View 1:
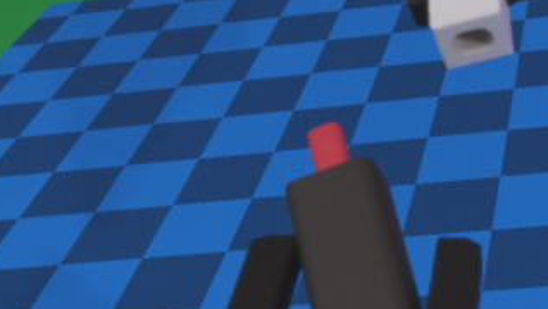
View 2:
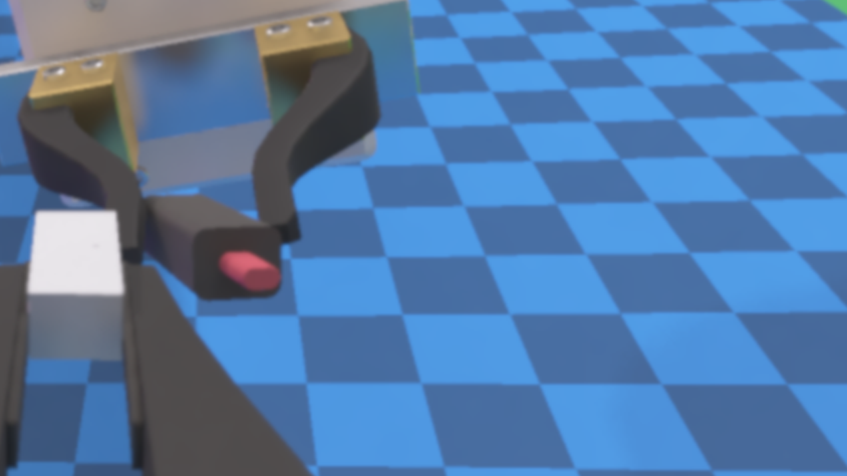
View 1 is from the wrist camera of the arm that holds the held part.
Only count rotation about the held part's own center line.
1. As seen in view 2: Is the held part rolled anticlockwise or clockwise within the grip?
clockwise
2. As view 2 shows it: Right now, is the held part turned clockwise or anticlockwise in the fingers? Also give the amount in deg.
clockwise, 10.2°
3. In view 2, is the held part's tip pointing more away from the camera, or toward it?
toward
